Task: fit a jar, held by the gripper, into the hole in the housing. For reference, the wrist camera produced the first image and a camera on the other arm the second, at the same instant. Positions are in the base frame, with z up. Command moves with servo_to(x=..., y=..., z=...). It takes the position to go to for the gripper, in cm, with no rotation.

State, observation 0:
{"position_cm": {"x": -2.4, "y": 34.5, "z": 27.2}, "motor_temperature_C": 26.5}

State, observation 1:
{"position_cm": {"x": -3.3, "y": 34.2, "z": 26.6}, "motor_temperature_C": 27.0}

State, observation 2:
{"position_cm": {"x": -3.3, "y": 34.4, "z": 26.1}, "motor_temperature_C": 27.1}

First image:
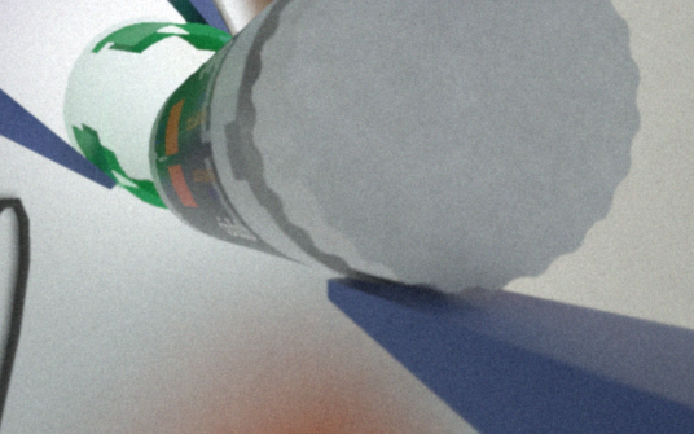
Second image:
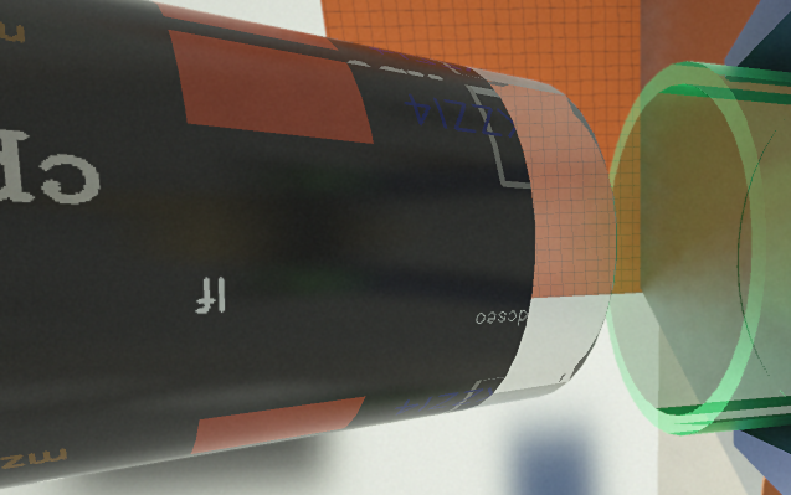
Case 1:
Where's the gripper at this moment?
{"x": -3.3, "y": 34.4, "z": 26.1}
